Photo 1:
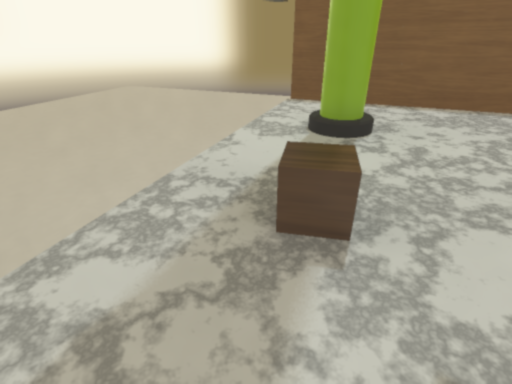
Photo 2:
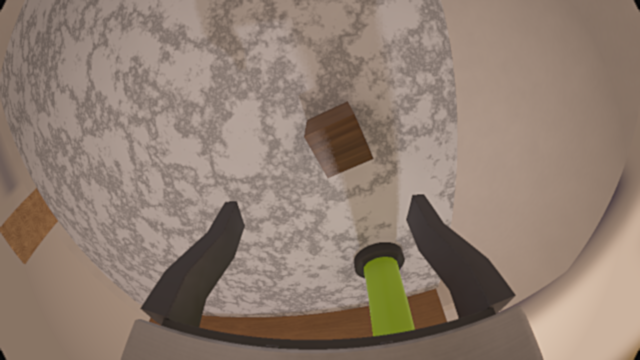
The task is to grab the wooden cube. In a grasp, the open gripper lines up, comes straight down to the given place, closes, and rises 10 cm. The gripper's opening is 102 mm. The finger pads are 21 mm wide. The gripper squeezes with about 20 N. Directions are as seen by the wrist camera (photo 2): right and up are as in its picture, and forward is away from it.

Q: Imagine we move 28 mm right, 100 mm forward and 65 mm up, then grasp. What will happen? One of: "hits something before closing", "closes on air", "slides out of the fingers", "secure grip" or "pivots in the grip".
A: secure grip

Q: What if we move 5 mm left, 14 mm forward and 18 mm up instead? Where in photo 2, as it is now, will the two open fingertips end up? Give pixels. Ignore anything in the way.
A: (240, 184) and (394, 178)

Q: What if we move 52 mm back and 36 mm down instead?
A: (210, 310) and (444, 302)

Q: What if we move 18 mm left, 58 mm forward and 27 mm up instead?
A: (244, 173) and (362, 168)

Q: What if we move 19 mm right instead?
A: (270, 215) and (434, 207)

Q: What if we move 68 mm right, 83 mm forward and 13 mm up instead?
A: (340, 188) and (437, 183)

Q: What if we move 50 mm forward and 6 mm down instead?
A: (262, 212) and (385, 207)

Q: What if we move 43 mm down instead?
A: (245, 279) and (404, 273)

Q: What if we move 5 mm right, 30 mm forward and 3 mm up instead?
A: (262, 205) and (400, 199)
